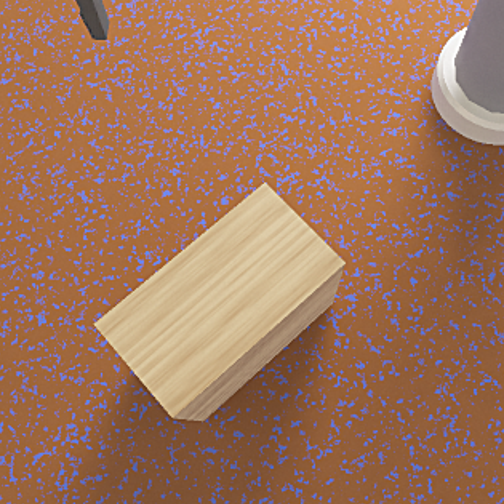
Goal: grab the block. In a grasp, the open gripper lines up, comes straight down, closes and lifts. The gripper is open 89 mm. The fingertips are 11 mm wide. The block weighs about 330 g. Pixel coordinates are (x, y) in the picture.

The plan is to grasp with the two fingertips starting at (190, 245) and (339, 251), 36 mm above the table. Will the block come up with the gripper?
No
